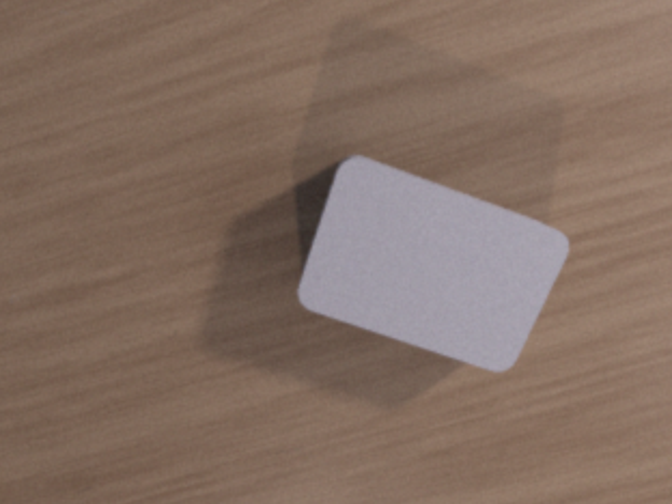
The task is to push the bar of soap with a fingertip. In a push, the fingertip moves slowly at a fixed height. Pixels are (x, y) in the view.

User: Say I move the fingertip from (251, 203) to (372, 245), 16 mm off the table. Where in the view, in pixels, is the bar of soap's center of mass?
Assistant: (426, 264)

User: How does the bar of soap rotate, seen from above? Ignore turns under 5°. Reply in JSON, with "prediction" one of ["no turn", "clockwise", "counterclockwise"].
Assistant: {"prediction": "no turn"}
